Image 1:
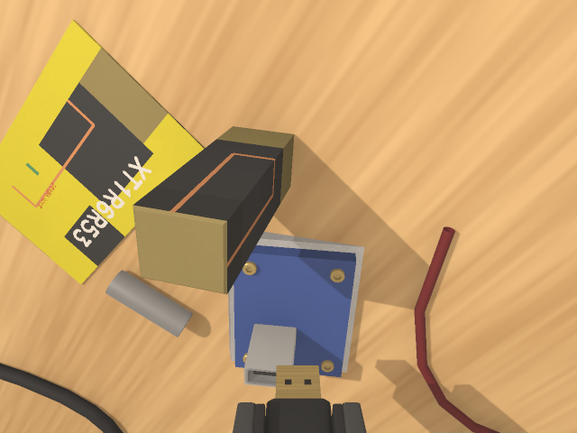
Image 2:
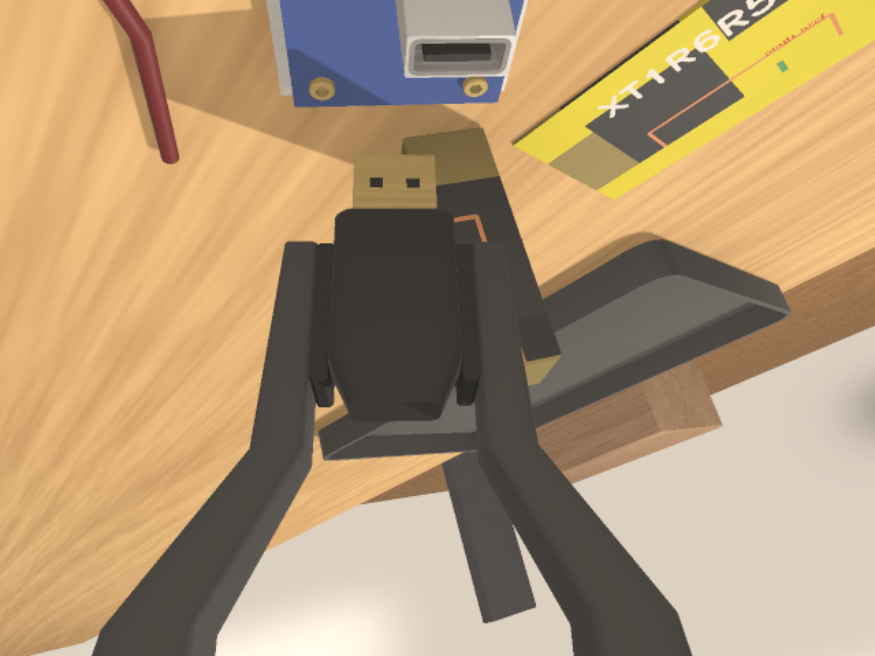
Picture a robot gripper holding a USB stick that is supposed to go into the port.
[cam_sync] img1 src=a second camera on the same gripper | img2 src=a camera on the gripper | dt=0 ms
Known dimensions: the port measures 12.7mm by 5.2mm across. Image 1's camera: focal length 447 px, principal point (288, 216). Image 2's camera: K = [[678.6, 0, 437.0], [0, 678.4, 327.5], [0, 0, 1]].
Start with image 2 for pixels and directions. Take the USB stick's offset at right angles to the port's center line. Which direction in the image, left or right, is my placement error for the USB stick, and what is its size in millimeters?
Left, 11 mm
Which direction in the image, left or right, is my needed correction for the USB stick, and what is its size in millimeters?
Right, 11 mm
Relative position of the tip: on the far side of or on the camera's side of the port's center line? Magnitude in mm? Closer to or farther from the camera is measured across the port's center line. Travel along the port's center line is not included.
Far side, 11 mm
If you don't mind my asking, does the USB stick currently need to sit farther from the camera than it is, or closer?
closer
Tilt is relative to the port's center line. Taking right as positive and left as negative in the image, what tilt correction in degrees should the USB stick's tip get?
-4°
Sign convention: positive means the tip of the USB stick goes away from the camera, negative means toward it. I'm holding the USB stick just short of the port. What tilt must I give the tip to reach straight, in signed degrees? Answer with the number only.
-7
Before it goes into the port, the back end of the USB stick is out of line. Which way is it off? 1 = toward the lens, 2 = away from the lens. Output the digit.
1
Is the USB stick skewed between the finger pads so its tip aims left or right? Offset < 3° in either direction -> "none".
none
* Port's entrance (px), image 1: (267, 377)
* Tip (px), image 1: (297, 369)
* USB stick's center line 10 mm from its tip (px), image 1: (298, 401)
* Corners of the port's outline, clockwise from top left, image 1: (247, 370), (288, 373), (287, 385), (247, 381)
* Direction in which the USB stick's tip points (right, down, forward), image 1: [0.00, -0.55, 0.83]
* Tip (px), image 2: (394, 163)
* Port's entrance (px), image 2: (459, 57)
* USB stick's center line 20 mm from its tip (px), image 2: (395, 274)
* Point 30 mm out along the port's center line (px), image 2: (489, 243)
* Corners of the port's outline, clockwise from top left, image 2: (415, 43), (507, 42), (500, 70), (413, 71)
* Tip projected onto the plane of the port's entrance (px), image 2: (390, 121)
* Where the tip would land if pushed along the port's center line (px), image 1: (299, 349)
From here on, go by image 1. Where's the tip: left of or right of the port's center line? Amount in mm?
Right, 9 mm
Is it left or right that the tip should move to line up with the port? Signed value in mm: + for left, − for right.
+9
